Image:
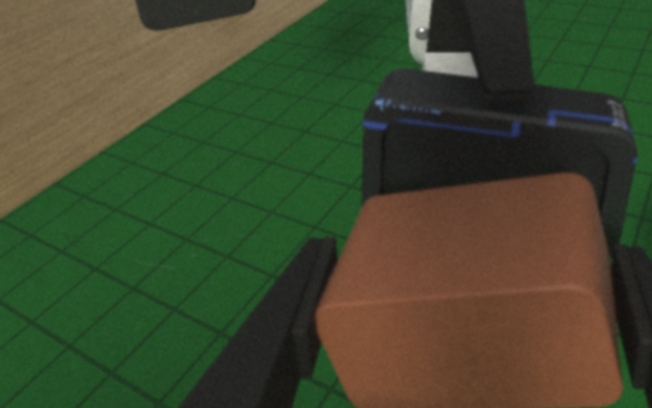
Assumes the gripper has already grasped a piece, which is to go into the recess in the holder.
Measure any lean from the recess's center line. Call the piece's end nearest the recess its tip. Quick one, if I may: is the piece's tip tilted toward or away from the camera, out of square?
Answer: Toward

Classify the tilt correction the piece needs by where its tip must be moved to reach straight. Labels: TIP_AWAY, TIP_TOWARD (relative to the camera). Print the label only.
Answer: TIP_AWAY

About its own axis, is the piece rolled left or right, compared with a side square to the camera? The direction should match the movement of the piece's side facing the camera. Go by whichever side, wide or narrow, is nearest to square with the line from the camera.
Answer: Left

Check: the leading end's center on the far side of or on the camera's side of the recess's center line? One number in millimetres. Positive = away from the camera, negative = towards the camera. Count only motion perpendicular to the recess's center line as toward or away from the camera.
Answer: 2.8

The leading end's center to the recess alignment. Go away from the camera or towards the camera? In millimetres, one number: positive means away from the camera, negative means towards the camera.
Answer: -2.8

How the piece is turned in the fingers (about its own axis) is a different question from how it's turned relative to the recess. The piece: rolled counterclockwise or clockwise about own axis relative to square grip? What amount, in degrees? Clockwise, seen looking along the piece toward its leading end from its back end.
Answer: 16° counterclockwise

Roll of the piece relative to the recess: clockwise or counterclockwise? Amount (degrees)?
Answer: 19° counterclockwise

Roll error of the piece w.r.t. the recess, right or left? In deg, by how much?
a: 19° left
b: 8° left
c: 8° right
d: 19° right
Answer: a

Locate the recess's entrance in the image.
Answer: (490, 186)

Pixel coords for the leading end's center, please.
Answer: (483, 235)

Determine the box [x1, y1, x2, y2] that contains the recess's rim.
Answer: [378, 116, 613, 253]

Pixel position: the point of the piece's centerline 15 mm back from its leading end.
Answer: (473, 297)

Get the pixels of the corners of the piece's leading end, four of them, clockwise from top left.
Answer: (356, 197), (588, 169), (613, 274), (394, 292)

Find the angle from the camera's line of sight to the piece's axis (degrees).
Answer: 45

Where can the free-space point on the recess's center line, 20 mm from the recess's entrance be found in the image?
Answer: (480, 252)

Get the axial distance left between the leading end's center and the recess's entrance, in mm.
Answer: 12.5

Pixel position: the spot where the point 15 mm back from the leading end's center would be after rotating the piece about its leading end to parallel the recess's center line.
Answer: (475, 295)

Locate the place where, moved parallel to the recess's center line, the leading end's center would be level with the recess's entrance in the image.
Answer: (489, 196)
